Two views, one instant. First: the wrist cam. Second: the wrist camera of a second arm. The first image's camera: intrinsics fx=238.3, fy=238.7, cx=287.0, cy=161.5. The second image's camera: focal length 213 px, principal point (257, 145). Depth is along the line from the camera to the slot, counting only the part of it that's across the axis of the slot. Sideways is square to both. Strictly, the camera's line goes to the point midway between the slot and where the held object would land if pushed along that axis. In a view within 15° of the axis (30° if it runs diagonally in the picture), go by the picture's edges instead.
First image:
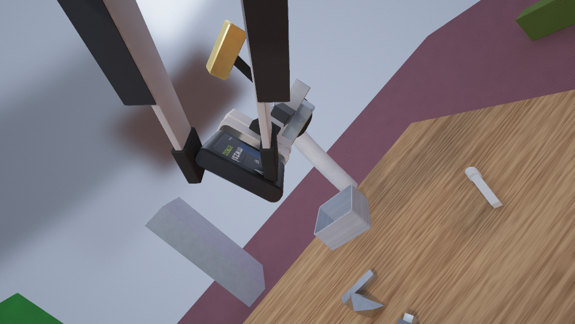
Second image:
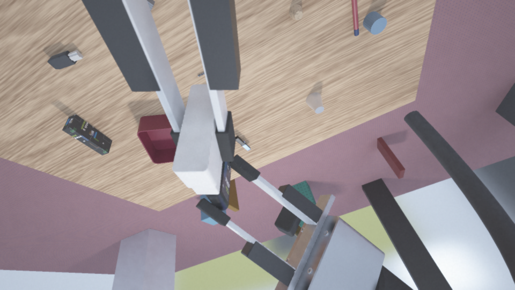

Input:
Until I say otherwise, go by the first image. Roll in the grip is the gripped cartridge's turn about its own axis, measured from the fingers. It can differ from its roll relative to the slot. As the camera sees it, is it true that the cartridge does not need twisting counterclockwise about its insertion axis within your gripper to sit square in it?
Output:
No
